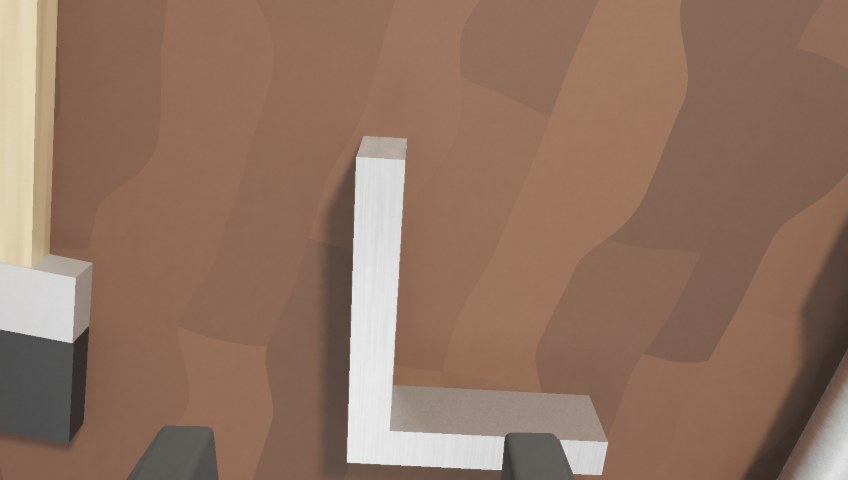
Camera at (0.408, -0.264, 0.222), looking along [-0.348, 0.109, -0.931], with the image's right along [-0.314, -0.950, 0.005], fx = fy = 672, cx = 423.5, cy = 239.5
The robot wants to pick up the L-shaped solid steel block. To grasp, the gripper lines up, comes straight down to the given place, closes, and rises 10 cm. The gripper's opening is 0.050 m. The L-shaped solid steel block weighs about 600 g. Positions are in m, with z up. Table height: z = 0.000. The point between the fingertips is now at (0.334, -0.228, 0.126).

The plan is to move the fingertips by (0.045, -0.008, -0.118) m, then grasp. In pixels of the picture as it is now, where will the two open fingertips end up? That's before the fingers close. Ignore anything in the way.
(287, 97) and (445, 101)

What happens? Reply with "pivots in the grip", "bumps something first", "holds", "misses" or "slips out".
misses

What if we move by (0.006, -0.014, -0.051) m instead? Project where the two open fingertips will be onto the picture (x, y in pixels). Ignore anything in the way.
(319, 291) and (526, 295)

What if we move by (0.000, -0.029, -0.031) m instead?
(383, 333) and (615, 338)

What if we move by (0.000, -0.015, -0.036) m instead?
(326, 340) and (549, 345)

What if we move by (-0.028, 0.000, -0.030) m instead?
(304, 470) and (519, 474)

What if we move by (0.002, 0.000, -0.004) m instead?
(219, 445) and (495, 450)

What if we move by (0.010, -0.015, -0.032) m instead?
(306, 312) and (540, 317)
